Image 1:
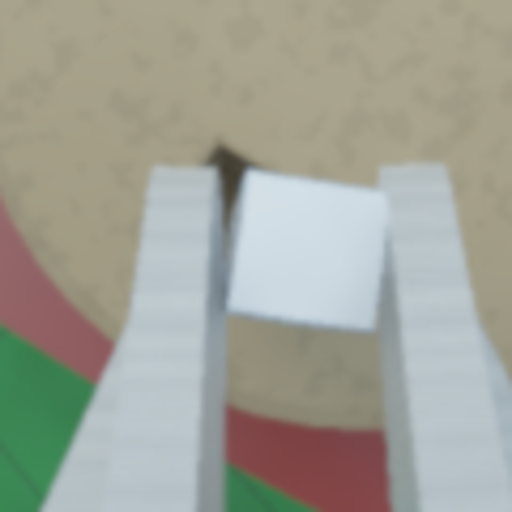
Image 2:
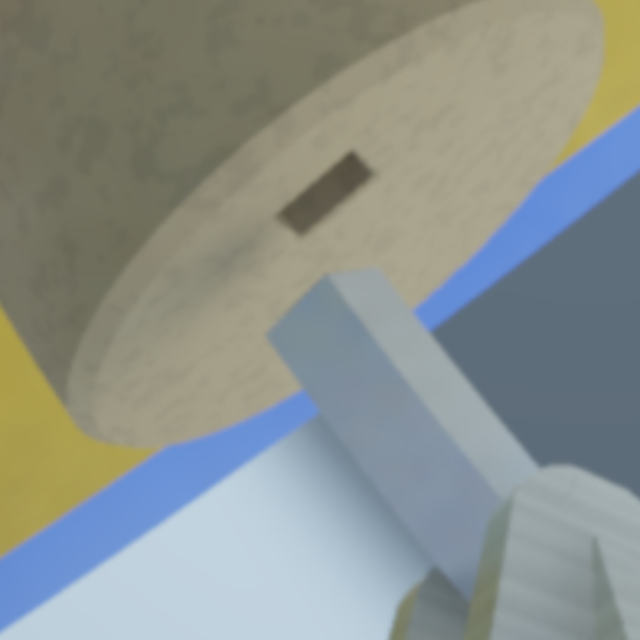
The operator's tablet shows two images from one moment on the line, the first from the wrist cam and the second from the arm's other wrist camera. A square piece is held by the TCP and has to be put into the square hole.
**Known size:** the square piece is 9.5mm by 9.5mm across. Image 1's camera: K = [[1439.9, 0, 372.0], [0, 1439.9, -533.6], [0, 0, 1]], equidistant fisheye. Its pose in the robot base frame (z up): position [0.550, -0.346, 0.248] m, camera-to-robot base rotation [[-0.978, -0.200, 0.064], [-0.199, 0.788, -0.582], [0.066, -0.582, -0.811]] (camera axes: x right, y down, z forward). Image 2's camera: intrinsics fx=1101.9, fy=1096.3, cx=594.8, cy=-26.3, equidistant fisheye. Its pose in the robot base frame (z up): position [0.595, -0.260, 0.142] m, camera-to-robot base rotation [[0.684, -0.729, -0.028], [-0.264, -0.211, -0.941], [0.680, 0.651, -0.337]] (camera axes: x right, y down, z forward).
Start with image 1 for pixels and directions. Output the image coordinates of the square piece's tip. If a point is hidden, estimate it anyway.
[276, 271]
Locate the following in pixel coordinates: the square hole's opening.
[236, 212]
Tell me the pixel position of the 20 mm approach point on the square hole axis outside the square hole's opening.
[231, 189]
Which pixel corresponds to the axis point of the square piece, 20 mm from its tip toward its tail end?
[289, 264]
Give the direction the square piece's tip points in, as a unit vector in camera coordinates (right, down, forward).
[-0.11, 0.56, 0.82]
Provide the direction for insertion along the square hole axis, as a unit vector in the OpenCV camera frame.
[-0.07, 0.58, 0.81]
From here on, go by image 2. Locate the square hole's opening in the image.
[326, 197]
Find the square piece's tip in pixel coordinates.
[321, 299]
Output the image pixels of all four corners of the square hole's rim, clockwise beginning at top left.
[272, 219], [352, 150], [376, 177], [303, 240]
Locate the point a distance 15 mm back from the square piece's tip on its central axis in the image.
[414, 422]
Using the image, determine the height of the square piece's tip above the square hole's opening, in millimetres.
9
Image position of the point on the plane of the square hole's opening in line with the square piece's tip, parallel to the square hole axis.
[266, 231]
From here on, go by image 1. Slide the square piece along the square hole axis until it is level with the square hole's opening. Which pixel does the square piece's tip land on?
[276, 277]
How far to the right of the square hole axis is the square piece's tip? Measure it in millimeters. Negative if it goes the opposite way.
4
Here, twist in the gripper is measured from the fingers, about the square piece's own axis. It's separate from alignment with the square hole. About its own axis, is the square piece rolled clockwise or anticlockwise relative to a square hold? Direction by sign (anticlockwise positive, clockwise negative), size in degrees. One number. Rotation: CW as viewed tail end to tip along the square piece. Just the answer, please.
-10
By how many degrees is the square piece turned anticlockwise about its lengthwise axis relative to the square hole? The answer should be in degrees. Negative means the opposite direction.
22
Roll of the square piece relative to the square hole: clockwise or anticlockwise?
anticlockwise
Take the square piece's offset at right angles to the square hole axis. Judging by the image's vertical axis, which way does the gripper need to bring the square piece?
Up
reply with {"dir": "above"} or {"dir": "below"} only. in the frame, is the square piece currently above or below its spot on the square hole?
{"dir": "below"}
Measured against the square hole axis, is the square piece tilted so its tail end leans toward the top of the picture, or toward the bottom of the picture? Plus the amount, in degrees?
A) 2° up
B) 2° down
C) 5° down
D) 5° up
B
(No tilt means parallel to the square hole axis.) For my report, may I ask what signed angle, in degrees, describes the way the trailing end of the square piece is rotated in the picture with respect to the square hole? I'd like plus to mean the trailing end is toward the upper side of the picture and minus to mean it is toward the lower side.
-2°
